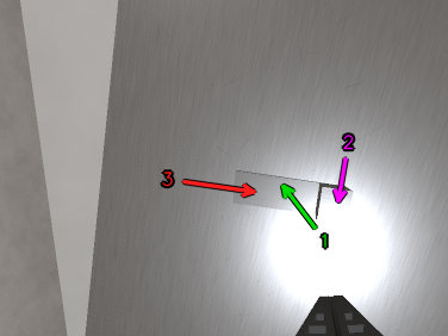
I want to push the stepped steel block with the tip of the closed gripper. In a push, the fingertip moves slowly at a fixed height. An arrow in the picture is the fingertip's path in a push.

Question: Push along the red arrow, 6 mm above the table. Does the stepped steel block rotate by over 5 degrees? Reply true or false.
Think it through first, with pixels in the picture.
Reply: The push goes from (184, 181) to (253, 191).
In the picture, it goes mostly right.
The center of mass is at (310, 198).
The push's line passes through the center of mass.
Pushing right, through the center of mass, slides it with almost no turn.
Answer: false
